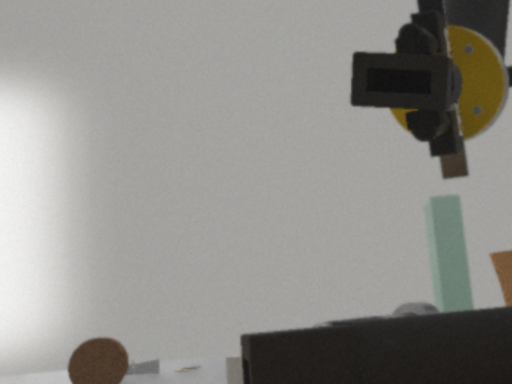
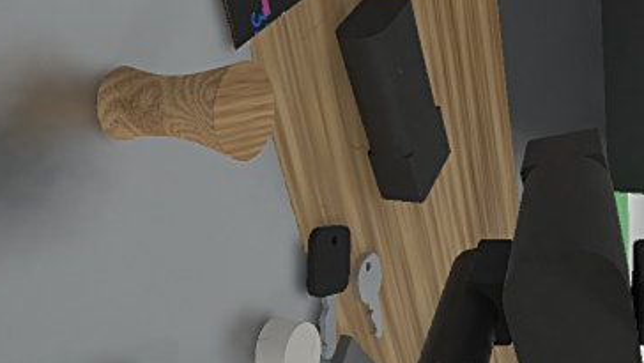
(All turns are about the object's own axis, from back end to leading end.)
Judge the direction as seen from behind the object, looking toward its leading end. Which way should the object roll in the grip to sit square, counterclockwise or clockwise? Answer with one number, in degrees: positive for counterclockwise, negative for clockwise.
-11

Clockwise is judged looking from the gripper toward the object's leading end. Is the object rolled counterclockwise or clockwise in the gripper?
counterclockwise
